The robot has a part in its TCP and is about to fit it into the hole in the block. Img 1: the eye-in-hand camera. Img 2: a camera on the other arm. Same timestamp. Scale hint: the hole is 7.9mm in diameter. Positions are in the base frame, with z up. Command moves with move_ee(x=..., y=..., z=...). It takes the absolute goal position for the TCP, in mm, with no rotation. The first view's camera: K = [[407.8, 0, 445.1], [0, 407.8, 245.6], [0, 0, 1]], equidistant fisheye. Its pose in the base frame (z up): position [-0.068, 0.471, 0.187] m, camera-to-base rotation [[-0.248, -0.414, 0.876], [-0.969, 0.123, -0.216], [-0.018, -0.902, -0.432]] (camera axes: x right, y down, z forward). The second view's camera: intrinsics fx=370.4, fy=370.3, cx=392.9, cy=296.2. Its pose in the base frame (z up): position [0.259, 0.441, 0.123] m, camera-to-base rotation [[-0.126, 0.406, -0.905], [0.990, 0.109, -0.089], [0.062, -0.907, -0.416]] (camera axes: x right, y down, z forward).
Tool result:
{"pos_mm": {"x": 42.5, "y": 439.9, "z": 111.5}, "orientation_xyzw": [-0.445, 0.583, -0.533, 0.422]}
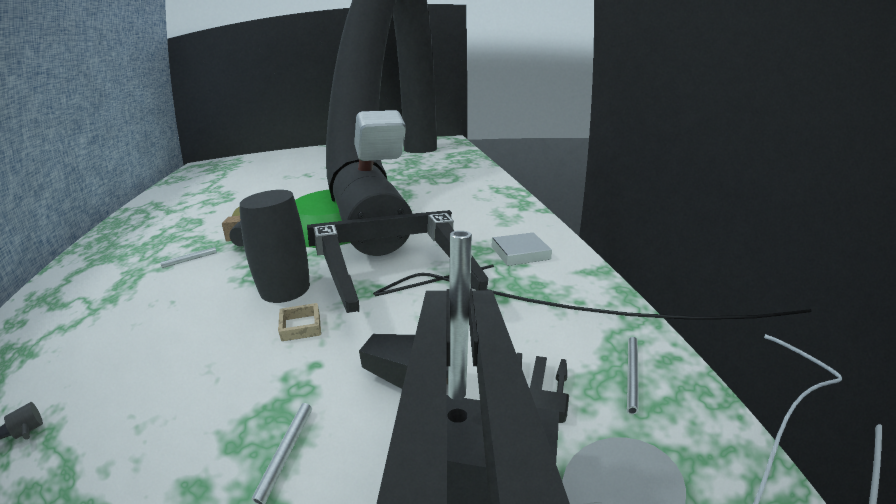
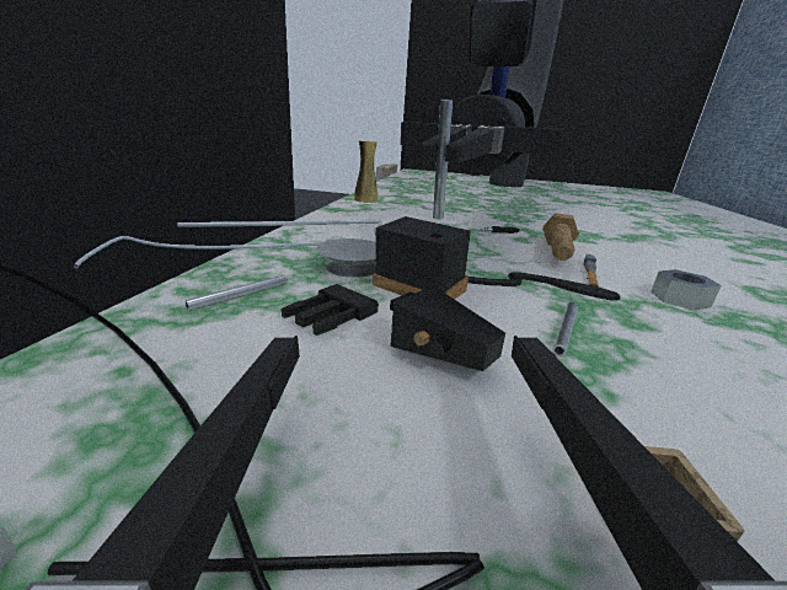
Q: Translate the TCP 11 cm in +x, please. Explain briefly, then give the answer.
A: Now at {"x": 42.5, "y": 439.9, "z": 111.5}
Move by {"x": 110.0, "y": 0.0, "z": 0.0}
x: 42.5 + 110.0 = 152.5
y: 439.9 + 0.0 = 439.9
z: 111.5 + 0.0 = 111.5
Final answer: move_ee(x=152.5, y=439.9, z=111.5)
